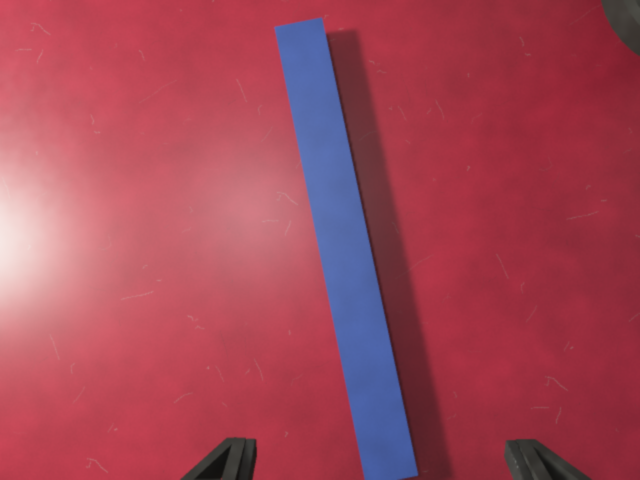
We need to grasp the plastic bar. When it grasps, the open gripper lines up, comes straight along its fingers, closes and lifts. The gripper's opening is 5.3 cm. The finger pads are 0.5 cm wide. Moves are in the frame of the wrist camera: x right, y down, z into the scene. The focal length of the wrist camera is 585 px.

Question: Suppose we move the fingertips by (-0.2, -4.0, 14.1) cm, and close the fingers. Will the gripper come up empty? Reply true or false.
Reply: true
